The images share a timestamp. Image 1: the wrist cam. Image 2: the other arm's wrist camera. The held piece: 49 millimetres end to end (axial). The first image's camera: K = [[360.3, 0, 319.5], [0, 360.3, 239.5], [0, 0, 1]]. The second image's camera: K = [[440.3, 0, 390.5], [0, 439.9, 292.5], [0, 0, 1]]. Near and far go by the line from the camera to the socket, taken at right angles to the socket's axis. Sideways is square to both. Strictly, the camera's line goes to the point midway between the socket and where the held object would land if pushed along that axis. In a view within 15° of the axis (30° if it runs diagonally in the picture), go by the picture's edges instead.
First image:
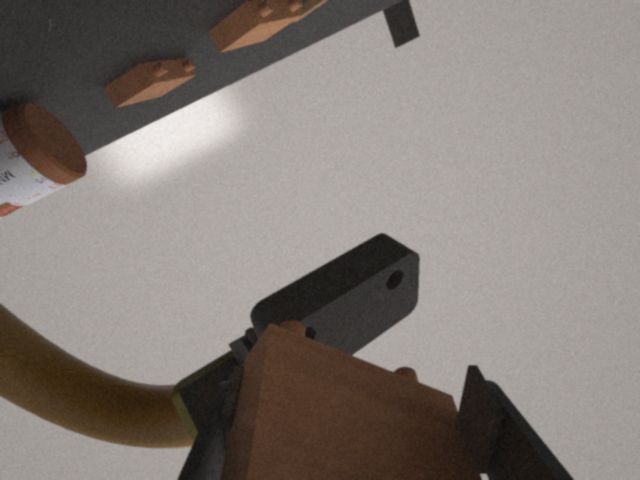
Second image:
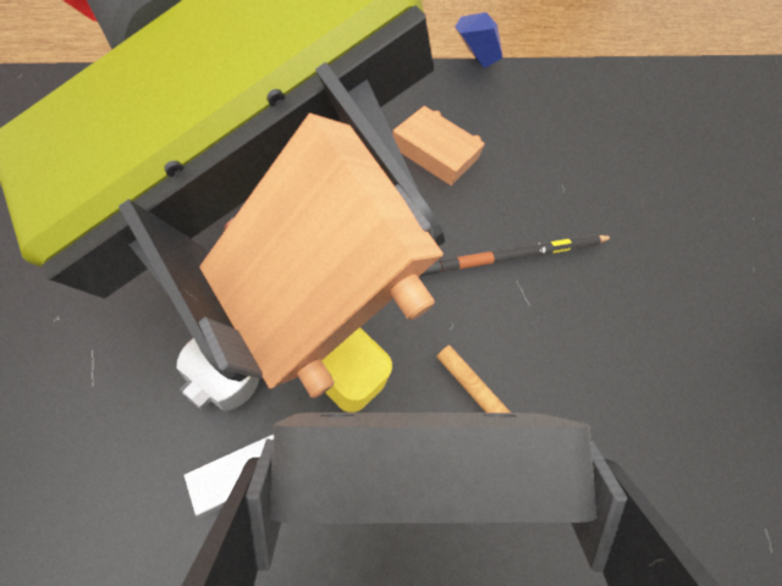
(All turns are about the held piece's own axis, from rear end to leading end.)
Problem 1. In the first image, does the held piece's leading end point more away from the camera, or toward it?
away
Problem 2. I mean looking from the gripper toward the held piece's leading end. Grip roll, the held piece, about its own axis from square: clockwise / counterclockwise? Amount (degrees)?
clockwise, 30°
